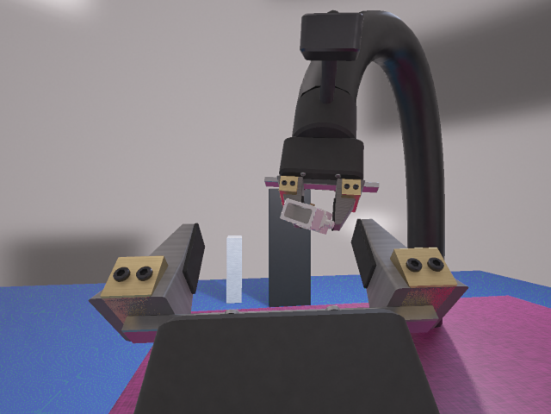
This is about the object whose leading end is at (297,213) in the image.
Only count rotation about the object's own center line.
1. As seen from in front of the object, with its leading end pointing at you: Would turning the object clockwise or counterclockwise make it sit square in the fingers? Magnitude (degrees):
counterclockwise, 15°

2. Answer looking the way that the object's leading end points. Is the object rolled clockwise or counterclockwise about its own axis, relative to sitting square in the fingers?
counterclockwise

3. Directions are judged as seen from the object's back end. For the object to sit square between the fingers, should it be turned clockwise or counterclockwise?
clockwise

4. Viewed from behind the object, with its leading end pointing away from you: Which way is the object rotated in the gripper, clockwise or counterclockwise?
counterclockwise
